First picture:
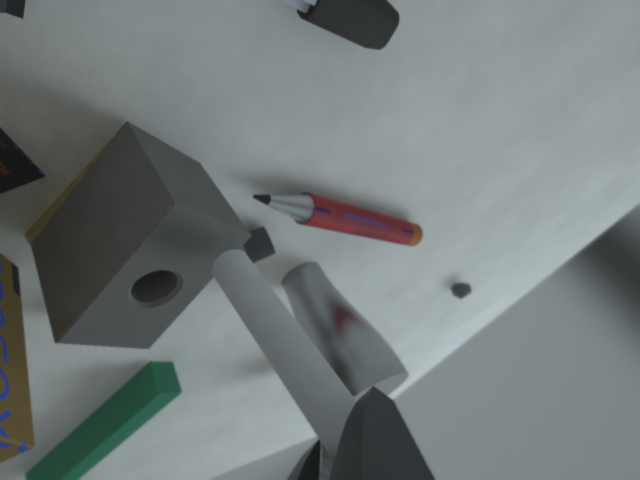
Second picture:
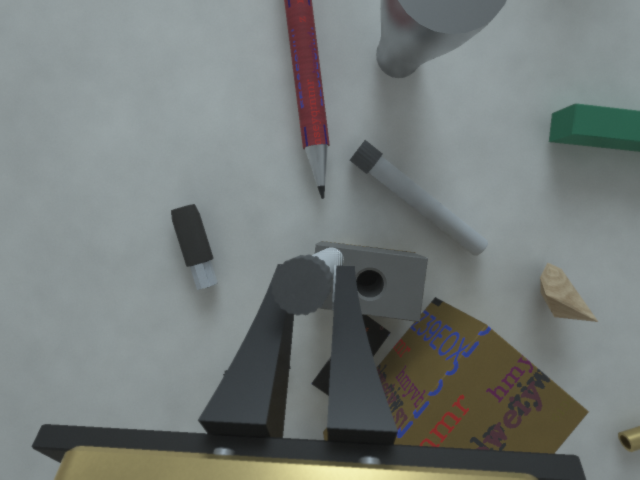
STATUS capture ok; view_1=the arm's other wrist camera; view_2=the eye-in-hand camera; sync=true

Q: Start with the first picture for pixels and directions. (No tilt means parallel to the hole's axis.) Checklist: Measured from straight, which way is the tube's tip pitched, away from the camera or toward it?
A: The tip is pitched 2° away from the camera.

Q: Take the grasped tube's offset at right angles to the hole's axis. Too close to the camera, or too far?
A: Too close.

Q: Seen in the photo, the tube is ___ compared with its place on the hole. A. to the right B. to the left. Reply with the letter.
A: A

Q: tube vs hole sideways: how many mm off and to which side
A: 23.5 mm, right

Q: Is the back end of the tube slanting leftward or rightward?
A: It slants rightward.
